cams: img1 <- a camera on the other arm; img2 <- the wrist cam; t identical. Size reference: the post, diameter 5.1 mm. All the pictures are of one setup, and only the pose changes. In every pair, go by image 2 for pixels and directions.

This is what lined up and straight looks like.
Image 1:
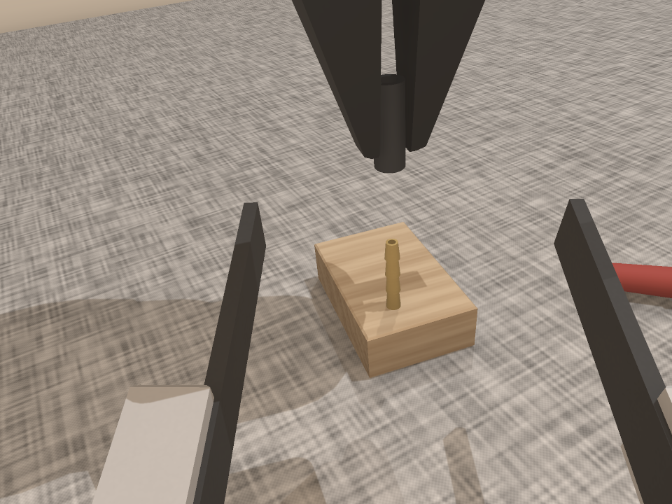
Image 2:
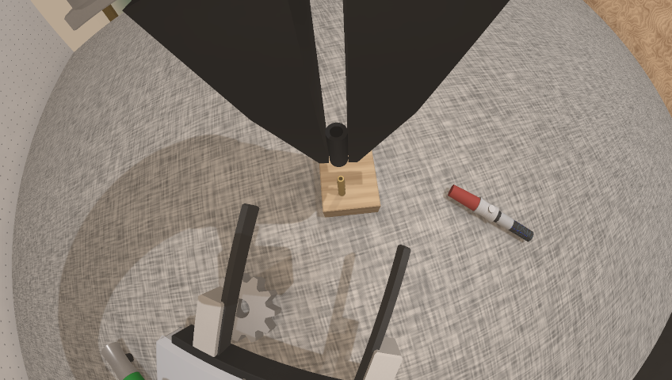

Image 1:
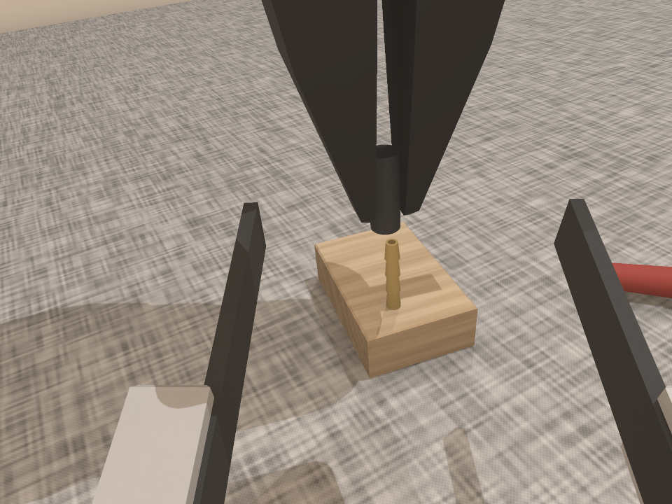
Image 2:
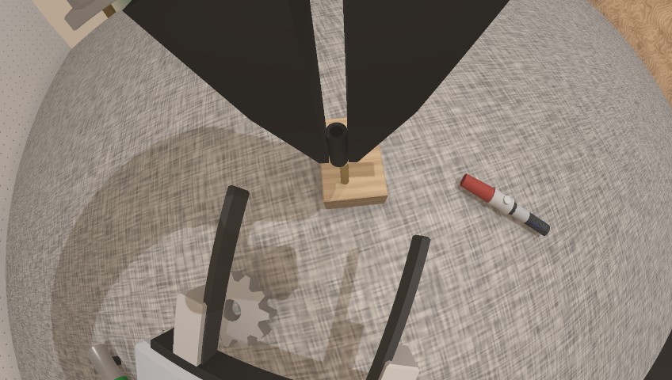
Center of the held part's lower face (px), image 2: (338,159)
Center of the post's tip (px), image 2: (343,162)
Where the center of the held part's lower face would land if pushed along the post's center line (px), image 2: (339,165)
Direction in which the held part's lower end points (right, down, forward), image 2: [0.05, 0.33, 0.94]

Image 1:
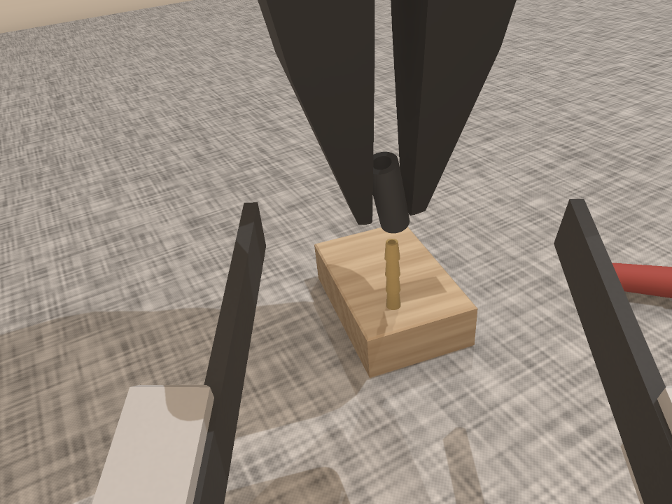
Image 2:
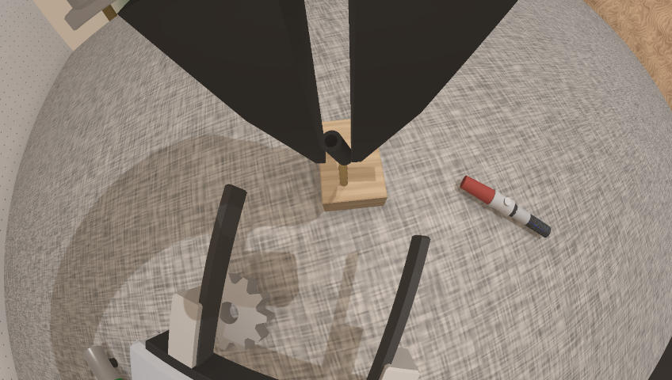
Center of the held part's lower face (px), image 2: (345,156)
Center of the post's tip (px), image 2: (342,163)
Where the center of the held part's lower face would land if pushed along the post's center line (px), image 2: (345,162)
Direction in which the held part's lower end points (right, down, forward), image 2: [0.26, 0.12, 0.96]

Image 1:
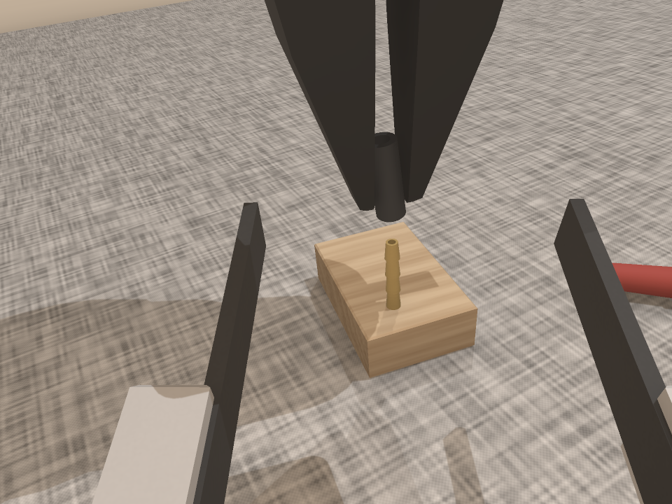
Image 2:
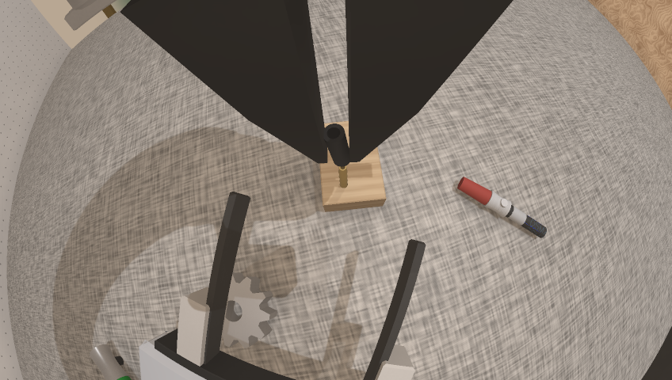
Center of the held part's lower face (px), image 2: (342,158)
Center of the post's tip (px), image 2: (342,167)
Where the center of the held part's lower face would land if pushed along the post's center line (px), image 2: (342,167)
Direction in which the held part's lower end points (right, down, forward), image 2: [0.16, 0.30, 0.94]

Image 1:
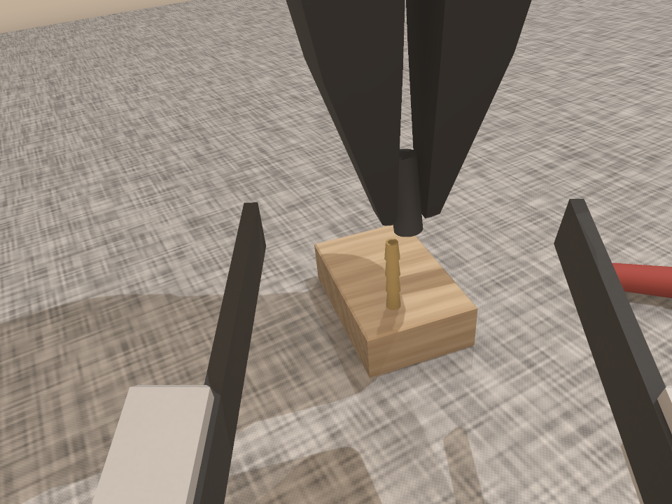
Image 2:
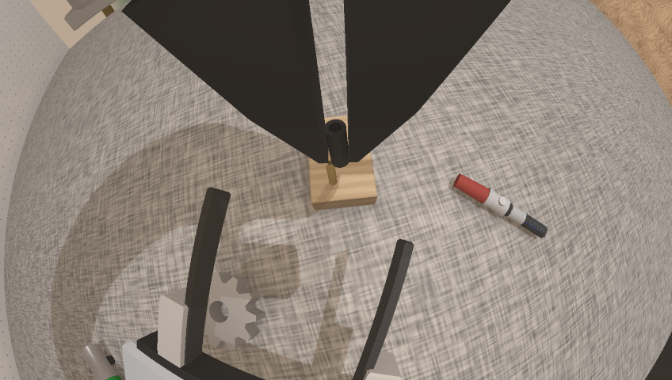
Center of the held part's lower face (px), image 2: (340,160)
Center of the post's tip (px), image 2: (329,162)
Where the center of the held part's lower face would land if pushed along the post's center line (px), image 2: (340,163)
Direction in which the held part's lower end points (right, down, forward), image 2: [0.10, 0.43, 0.90]

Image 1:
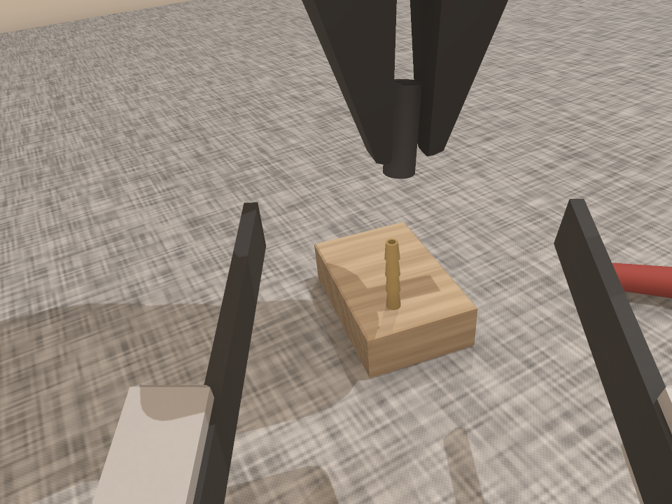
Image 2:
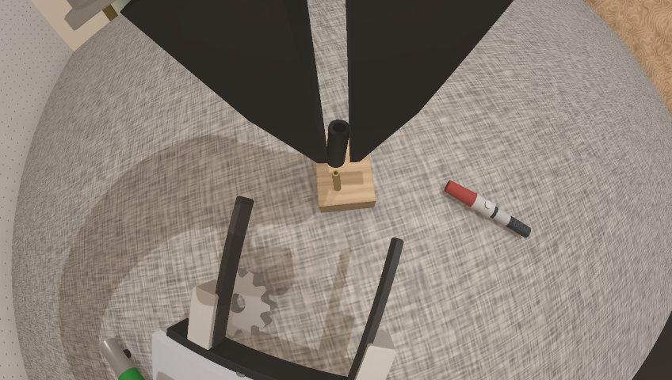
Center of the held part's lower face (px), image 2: (335,160)
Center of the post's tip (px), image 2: (335,172)
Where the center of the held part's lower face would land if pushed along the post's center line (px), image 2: (337,179)
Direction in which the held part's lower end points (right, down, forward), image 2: [-0.07, 0.43, 0.90]
